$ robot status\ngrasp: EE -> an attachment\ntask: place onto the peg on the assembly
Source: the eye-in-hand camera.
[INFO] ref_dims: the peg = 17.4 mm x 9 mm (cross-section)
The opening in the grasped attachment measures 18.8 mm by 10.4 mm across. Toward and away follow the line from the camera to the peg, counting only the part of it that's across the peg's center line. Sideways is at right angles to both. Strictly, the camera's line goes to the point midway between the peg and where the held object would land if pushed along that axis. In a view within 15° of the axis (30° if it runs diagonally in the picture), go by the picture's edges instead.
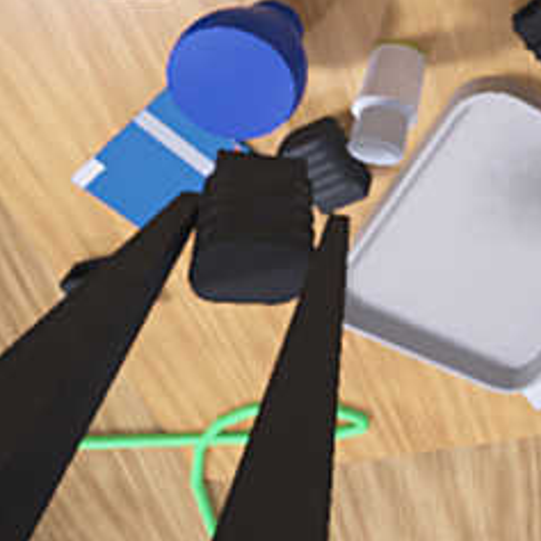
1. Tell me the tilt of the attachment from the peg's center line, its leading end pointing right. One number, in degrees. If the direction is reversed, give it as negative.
-15
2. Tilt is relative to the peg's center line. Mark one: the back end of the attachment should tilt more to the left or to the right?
left
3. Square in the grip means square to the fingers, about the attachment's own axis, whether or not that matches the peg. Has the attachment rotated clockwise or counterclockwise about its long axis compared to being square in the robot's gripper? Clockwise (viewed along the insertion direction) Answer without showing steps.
Clockwise
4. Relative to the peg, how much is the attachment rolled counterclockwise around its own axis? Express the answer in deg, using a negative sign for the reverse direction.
-6
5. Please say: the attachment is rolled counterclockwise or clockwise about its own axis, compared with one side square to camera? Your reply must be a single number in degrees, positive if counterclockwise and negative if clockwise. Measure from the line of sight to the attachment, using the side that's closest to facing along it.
-8
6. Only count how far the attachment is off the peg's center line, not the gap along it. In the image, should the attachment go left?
No
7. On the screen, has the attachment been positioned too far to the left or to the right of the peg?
It has been positioned too far to the left.
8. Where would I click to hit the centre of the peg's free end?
(374, 155)
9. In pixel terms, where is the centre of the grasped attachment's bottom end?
(258, 174)
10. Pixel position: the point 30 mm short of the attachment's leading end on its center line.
(253, 259)
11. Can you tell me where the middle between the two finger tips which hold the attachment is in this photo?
(268, 208)
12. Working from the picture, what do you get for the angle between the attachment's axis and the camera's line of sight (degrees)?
39 degrees
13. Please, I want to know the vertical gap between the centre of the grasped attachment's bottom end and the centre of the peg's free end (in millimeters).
20.7 mm
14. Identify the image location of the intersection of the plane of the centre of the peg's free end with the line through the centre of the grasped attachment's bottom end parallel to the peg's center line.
(280, 132)
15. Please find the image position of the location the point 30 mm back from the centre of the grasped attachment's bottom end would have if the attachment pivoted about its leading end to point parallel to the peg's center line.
(217, 255)
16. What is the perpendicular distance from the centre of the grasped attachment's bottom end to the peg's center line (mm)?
28.7 mm
